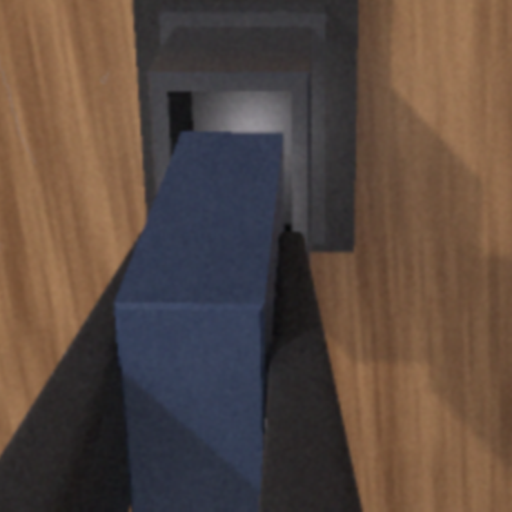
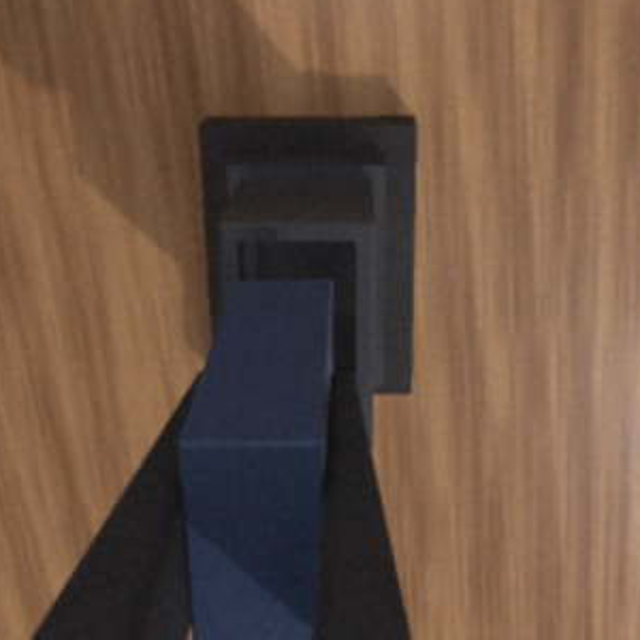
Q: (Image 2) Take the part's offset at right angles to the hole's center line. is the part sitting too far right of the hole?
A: no

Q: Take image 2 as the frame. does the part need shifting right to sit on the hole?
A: yes
